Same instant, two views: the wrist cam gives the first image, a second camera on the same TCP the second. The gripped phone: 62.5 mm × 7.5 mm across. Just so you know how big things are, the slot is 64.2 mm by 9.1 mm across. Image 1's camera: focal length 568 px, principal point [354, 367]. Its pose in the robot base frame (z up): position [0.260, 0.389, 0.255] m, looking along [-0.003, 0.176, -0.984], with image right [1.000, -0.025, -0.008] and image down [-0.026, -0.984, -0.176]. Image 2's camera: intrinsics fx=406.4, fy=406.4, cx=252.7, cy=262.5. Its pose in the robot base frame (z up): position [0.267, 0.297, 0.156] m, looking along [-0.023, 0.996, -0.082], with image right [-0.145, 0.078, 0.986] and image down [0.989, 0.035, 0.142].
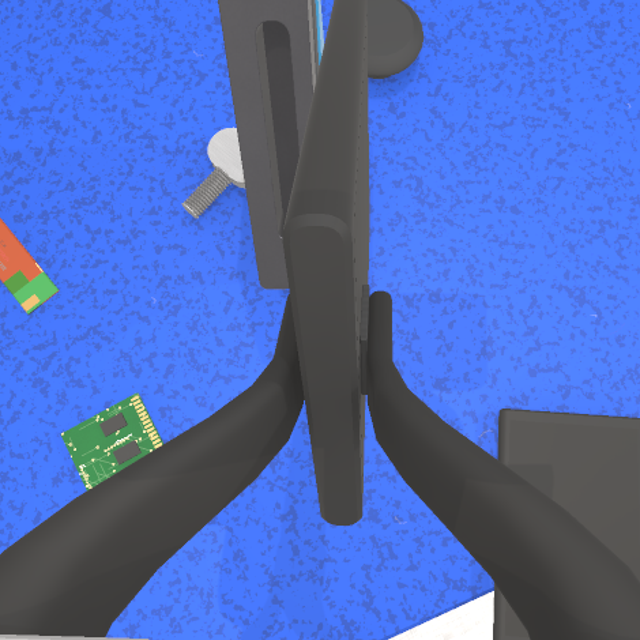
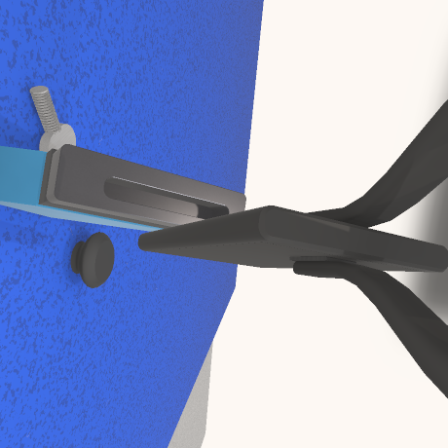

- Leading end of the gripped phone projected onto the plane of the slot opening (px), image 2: [185, 249]
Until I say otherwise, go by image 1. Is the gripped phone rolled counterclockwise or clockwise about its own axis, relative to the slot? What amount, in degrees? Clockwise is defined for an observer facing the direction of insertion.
Counterclockwise, 0.4°
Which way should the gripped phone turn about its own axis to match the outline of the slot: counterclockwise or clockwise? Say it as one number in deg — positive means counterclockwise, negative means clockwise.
-0.4
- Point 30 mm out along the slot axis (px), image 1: [273, 181]
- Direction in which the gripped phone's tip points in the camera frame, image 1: [0.03, -0.71, 0.70]
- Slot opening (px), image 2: [172, 202]
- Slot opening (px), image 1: [283, 144]
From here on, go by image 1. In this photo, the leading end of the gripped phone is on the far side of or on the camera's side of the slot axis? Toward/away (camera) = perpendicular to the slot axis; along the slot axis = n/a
Camera's side
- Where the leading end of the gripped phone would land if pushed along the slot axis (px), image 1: [353, 104]
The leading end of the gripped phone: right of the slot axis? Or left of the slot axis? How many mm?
Right, 19.2 mm
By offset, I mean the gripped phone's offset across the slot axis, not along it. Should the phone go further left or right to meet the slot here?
left
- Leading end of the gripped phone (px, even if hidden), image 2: [207, 251]
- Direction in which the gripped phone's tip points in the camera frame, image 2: [-0.50, 0.00, 0.86]
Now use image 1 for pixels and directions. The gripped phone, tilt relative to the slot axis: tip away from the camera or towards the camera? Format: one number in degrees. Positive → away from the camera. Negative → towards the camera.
-6.4
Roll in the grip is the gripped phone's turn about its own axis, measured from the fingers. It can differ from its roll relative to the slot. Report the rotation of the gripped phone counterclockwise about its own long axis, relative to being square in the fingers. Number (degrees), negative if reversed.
0.0
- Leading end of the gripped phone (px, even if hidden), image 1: [354, 127]
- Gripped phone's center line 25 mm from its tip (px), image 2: [232, 250]
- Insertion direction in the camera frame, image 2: [-0.58, -0.07, 0.81]
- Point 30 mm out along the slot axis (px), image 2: [202, 198]
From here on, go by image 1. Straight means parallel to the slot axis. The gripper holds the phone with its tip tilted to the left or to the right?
The tip is tilted to the right.
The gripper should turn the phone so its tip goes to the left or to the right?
So the tip goes to the left.
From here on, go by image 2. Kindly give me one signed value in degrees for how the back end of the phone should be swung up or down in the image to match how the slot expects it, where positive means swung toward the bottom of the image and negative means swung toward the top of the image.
+3.9°
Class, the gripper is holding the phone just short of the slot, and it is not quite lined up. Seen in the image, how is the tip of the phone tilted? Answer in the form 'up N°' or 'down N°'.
down 3.9°
